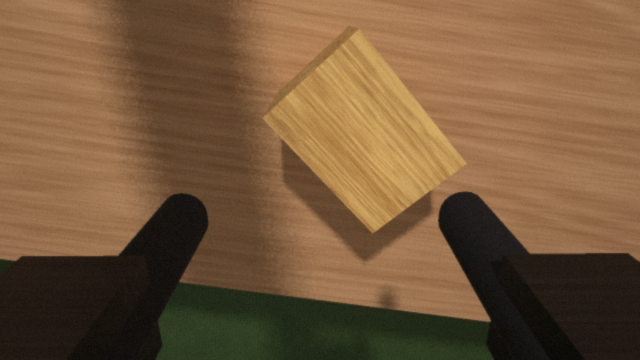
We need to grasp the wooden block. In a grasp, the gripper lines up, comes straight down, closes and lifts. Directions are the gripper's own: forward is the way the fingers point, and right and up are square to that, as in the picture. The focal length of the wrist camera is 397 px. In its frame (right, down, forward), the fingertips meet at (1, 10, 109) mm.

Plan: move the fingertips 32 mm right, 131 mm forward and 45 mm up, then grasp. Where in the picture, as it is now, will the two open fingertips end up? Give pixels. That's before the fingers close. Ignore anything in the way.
(322, 29) and (440, 28)

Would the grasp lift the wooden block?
No.
